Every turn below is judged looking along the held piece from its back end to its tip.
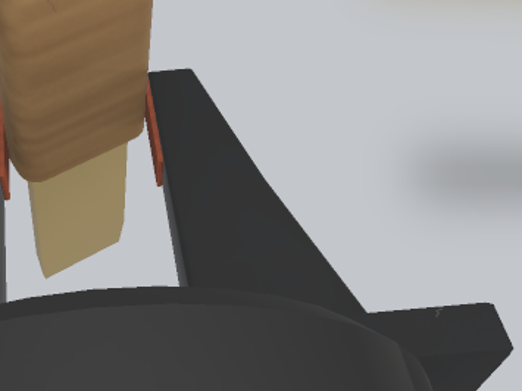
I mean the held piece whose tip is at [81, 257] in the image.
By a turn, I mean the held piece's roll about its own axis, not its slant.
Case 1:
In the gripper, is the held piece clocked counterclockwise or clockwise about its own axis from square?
Counterclockwise
